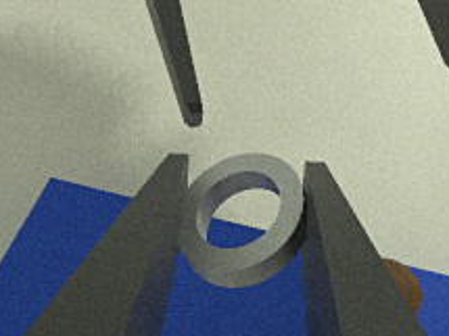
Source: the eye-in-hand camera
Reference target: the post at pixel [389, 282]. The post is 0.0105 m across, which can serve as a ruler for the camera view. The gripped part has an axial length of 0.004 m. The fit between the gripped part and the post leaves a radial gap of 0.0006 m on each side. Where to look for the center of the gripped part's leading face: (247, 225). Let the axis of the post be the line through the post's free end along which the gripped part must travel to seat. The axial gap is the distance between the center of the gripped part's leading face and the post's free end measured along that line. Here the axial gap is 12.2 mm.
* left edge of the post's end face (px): (367, 277)
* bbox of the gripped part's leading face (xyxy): [185, 171, 311, 288]
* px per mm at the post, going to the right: 6.9
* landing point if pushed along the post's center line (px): (242, 273)
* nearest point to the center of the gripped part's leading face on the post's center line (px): (405, 235)

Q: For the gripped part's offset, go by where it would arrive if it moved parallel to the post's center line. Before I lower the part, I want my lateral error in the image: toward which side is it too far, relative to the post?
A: The left.

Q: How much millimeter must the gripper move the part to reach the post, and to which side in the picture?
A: 21.1 mm to the right

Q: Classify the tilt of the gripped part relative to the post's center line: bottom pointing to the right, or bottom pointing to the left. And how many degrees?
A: right, 21°

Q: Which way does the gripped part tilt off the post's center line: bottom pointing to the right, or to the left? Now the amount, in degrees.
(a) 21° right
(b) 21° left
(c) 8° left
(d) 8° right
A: a
